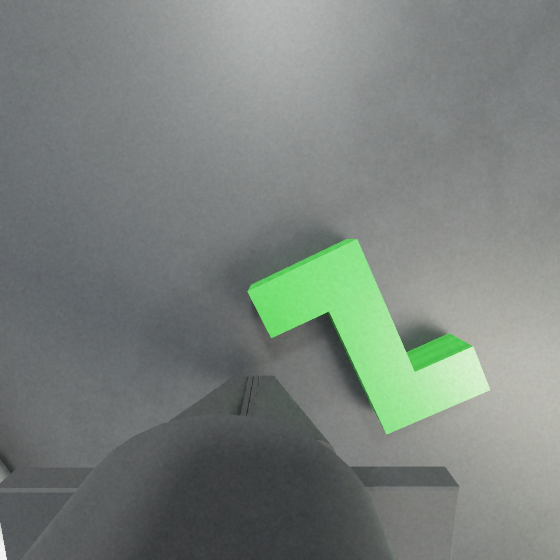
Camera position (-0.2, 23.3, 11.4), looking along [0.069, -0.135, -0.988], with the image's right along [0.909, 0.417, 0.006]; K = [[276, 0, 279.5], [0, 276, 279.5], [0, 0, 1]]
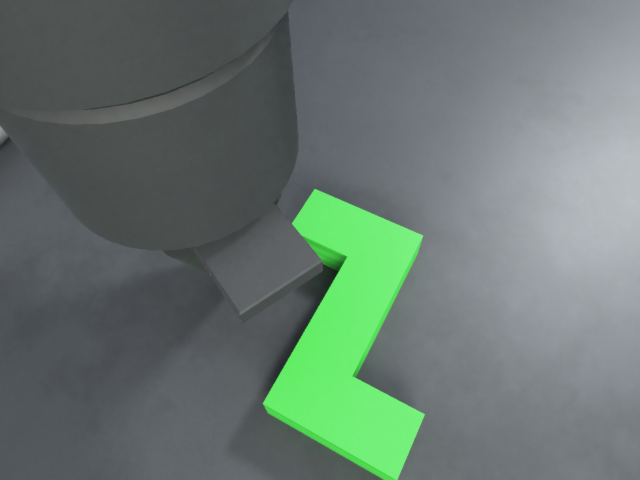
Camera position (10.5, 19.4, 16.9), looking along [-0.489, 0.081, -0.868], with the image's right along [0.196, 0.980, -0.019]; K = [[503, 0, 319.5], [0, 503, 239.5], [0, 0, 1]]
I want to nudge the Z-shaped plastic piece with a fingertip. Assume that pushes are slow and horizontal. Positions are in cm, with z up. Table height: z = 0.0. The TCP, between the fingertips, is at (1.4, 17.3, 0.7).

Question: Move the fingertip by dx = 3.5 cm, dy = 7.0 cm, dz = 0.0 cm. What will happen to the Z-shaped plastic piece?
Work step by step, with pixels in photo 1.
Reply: The push goes from (253, 386) to (408, 267).
In photo 1, it goes mostly right.
The center of mass is at (366, 335).
The push's line passes above the center of mass.
Pushing right, above the center of mass, turns it clockwise.
Answer: It slides, and turns clockwise by about 45° (seen from above).

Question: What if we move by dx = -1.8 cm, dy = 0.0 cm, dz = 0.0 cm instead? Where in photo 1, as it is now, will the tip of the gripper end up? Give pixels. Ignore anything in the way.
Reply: (212, 369)
